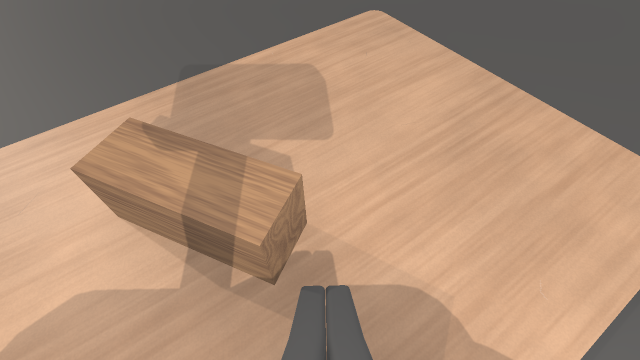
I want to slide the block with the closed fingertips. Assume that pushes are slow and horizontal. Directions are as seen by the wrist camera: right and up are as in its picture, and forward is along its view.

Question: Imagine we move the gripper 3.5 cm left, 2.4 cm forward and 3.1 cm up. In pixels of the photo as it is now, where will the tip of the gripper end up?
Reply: (237, 212)

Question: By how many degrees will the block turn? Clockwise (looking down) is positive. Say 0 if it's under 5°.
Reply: -9
